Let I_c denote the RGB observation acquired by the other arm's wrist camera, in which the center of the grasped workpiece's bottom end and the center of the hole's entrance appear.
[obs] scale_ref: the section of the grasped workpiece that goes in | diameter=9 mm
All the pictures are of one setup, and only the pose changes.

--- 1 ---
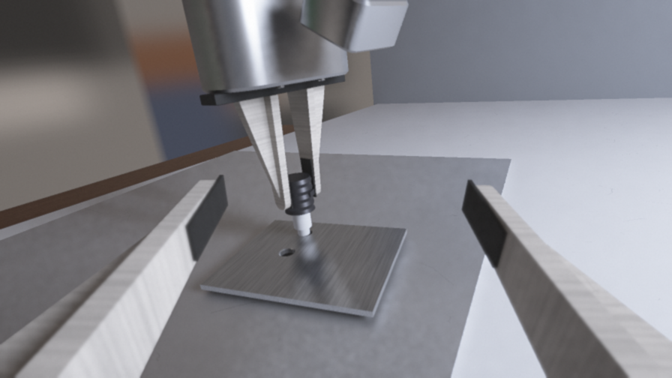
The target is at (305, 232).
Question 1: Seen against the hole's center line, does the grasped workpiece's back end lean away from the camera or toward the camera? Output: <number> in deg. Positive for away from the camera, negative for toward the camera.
0

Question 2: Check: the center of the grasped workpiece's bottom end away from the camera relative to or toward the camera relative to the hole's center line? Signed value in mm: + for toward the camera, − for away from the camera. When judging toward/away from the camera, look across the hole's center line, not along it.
1.2

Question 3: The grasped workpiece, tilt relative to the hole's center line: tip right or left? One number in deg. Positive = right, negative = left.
0
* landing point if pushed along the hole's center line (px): (304, 233)

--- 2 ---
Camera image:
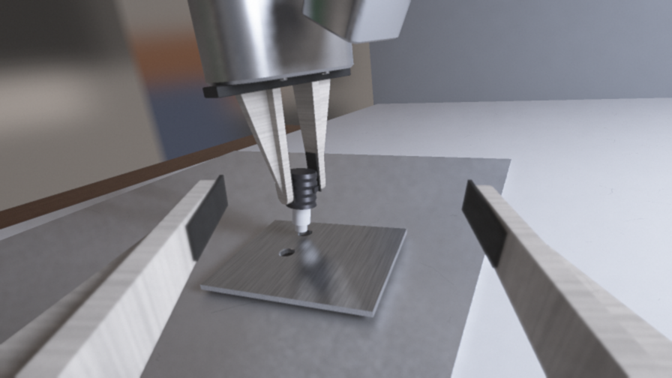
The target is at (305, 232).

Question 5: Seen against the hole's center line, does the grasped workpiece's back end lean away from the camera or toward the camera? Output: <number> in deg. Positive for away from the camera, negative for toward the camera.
3

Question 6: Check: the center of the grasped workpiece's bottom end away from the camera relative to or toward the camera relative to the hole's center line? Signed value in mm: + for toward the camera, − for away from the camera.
3.5

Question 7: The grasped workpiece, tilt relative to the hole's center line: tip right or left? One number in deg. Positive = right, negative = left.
-9
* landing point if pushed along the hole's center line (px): (301, 235)

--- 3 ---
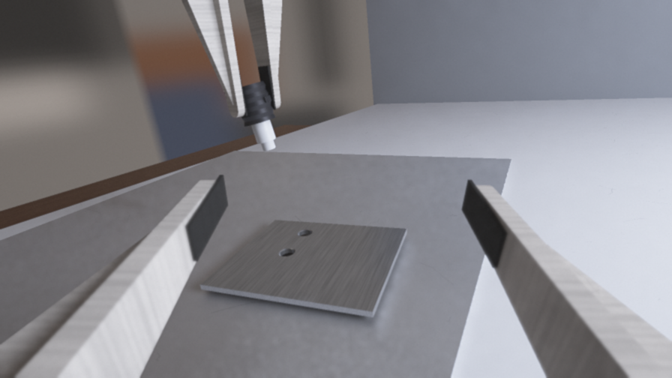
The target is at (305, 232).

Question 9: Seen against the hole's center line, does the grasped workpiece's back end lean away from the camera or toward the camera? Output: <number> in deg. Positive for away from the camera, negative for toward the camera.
4

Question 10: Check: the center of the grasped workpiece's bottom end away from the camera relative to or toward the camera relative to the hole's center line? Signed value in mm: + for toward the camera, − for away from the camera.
-6.6

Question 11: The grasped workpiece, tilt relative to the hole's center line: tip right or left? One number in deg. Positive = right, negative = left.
9
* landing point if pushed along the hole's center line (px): (284, 232)
